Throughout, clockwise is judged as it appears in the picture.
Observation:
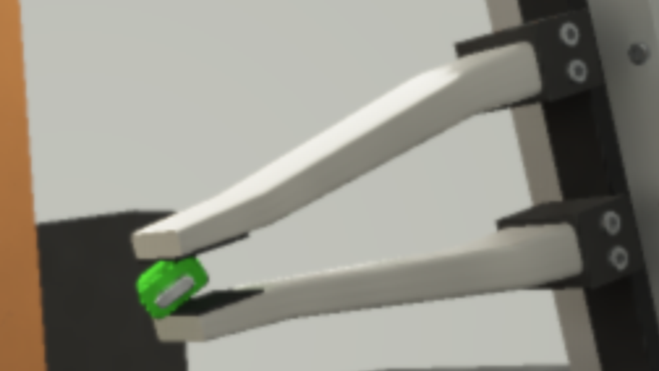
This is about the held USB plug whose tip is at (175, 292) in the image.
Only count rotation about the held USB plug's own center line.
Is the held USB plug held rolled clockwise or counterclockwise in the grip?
counterclockwise

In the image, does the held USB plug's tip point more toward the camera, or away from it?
toward
